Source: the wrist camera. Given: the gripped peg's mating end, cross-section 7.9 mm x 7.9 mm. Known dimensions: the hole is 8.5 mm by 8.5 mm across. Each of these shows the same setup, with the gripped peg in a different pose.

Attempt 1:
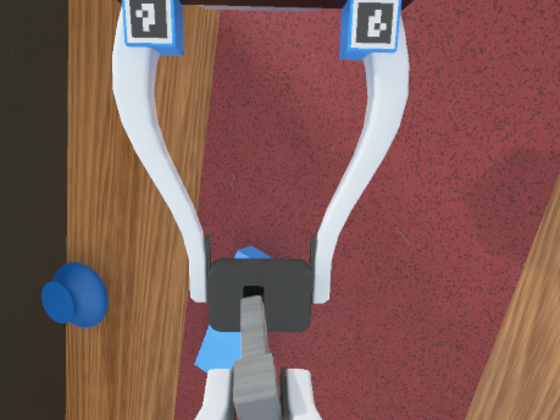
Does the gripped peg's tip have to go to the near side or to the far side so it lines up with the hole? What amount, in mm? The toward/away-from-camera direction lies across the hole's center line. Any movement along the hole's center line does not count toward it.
0.0 mm

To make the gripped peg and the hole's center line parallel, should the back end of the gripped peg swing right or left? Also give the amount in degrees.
2 degrees left

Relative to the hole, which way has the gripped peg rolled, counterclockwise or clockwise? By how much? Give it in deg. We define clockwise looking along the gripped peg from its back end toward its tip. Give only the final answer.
12 degrees counterclockwise

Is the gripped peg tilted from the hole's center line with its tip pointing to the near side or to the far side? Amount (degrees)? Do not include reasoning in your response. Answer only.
0 degrees

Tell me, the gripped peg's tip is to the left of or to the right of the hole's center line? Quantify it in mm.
0.0 mm
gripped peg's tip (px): [252, 306]
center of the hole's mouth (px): [253, 296]
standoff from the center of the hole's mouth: 11.2 mm

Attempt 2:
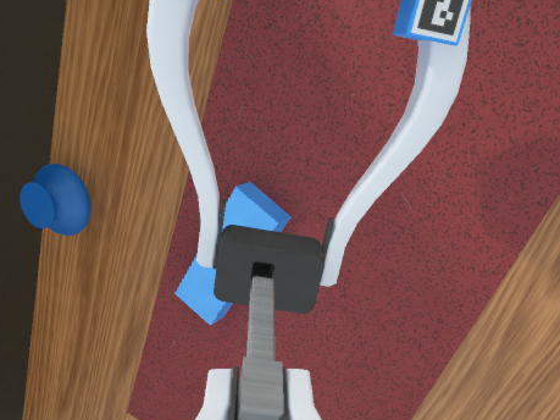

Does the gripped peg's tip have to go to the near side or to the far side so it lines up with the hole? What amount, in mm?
0.2 mm to the far side

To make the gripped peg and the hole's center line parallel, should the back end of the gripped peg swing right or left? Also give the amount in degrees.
0 degrees

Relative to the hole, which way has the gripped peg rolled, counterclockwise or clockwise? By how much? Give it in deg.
0 degrees

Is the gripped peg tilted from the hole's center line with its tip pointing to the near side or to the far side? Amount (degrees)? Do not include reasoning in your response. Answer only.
0 degrees

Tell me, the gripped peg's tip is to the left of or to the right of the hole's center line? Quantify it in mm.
0.0 mm
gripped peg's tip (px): [262, 286]
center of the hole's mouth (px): [262, 272]
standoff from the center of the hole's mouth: 11.9 mm

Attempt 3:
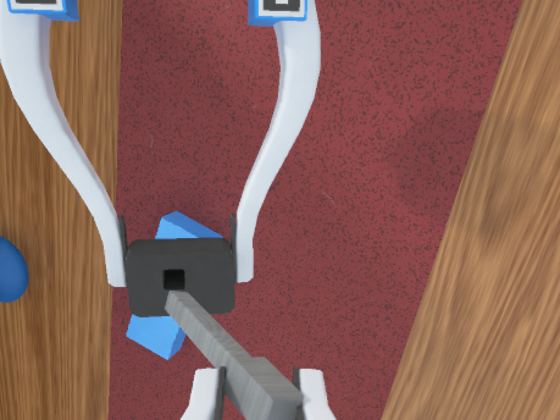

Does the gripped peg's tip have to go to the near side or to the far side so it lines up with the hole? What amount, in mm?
1.8 mm to the near side

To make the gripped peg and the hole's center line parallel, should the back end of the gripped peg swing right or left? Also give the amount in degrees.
21 degrees left

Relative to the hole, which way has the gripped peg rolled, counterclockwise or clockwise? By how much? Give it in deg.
18 degrees clockwise

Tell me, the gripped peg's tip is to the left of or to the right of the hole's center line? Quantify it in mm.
1.3 mm right
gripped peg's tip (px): [177, 301]
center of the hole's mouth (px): [174, 279]
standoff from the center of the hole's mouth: 15.6 mm

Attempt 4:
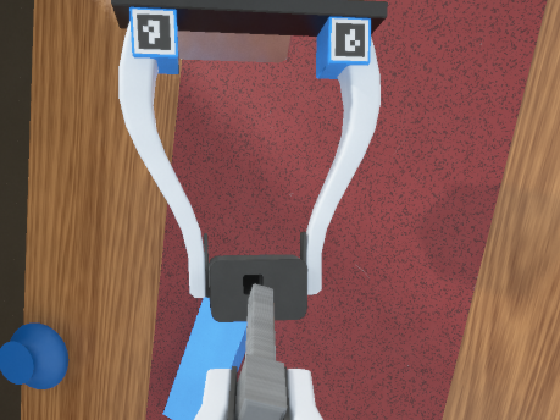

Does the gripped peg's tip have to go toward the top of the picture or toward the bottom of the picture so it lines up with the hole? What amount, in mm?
0.0 mm

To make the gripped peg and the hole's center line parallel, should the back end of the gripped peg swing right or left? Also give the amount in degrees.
7 degrees right

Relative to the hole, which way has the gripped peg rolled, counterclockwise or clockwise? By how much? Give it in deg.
16 degrees clockwise

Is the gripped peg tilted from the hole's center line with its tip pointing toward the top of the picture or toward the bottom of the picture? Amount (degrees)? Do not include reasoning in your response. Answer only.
15 degrees up

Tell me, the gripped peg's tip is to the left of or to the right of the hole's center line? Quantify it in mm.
0.0 mm
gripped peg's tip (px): [260, 295]
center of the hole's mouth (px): [253, 284]

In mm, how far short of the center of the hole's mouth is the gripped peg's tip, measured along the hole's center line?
Hard to tell from nearly end-on: about 20 to 44 mm. A look from the side would help.

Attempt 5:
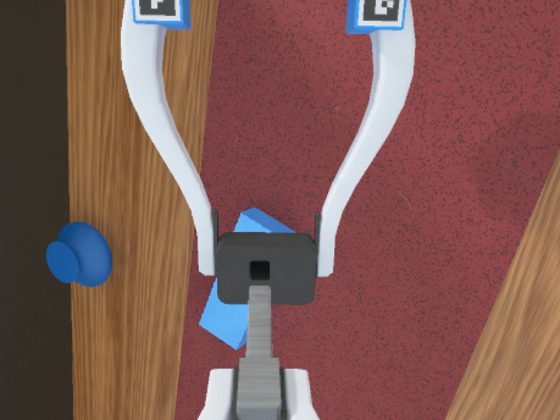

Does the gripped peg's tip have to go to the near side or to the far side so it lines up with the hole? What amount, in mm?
0.0 mm

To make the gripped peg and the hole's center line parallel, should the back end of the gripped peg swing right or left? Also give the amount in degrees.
0 degrees

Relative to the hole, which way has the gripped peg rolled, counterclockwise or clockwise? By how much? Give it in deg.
0 degrees

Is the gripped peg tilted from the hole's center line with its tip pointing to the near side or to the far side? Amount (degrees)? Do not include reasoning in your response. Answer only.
0 degrees

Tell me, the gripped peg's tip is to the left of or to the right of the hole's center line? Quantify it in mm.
0.0 mm
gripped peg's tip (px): [259, 295]
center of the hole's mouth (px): [259, 270]
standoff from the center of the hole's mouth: 24.0 mm

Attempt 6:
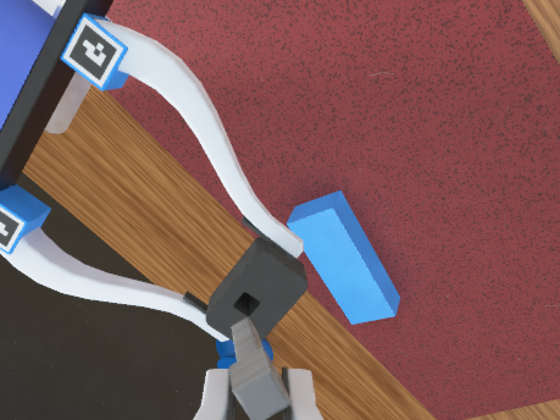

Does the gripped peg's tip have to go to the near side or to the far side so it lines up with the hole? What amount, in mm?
2.0 mm to the near side

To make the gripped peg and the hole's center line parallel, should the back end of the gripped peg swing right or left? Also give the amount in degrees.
4 degrees left

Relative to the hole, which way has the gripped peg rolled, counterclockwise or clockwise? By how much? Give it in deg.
23 degrees clockwise

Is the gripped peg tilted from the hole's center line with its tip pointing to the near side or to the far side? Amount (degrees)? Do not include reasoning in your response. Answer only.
16 degrees to the far side

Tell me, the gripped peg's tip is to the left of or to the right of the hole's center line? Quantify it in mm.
0.3 mm left
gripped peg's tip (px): [244, 330]
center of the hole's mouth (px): [246, 304]
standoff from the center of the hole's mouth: 18.4 mm

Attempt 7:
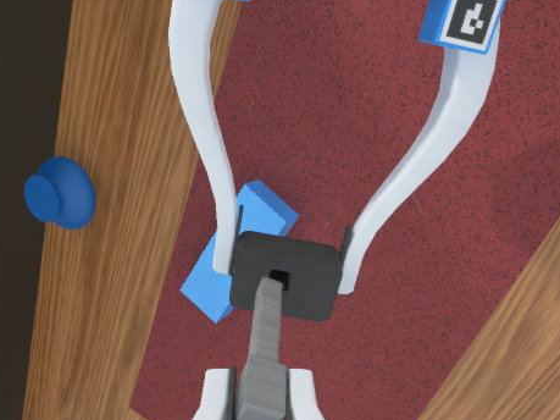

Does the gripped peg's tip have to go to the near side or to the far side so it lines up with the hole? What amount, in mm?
0.8 mm to the far side

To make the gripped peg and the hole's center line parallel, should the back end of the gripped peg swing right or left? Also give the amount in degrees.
2 degrees right

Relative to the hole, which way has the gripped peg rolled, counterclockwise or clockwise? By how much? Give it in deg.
10 degrees clockwise

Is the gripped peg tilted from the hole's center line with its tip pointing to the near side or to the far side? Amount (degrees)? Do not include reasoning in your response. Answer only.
2 degrees to the far side

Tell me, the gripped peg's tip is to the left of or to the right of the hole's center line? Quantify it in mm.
3.9 mm left
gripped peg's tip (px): [269, 288]
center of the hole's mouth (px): [279, 280]
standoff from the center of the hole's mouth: 7.4 mm

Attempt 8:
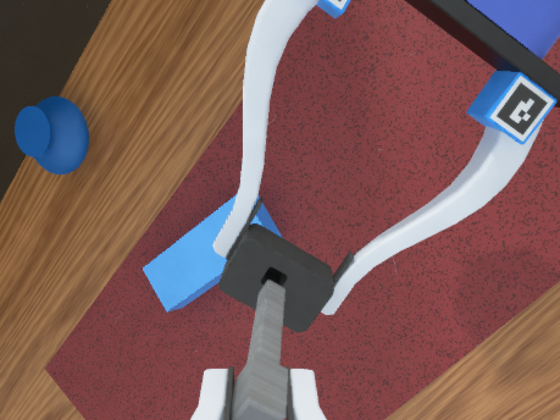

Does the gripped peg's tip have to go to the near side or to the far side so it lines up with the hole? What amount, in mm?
0.1 mm to the far side

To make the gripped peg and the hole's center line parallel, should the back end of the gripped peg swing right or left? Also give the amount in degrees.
0 degrees

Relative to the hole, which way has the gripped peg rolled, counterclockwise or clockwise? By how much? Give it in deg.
0 degrees

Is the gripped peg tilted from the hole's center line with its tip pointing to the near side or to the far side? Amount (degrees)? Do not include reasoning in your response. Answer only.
0 degrees

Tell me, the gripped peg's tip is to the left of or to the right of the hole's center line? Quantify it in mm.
0.2 mm left
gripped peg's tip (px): [271, 292]
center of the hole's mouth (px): [274, 279]
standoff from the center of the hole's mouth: 11.4 mm
